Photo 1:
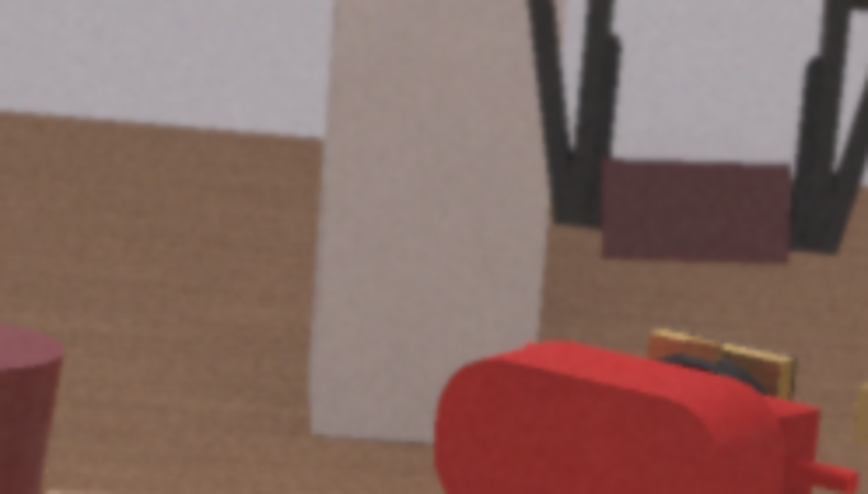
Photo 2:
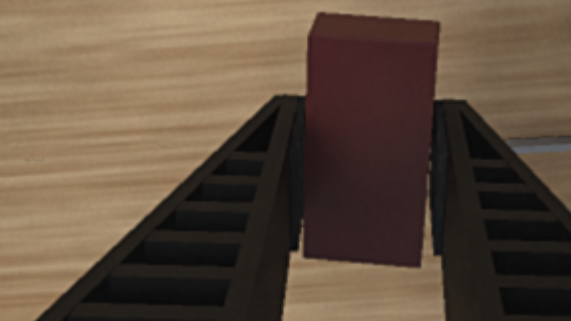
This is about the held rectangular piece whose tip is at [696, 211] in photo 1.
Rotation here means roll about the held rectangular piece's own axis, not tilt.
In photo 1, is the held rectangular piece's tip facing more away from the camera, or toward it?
toward

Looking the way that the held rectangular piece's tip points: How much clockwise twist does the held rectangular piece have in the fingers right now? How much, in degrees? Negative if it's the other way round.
5
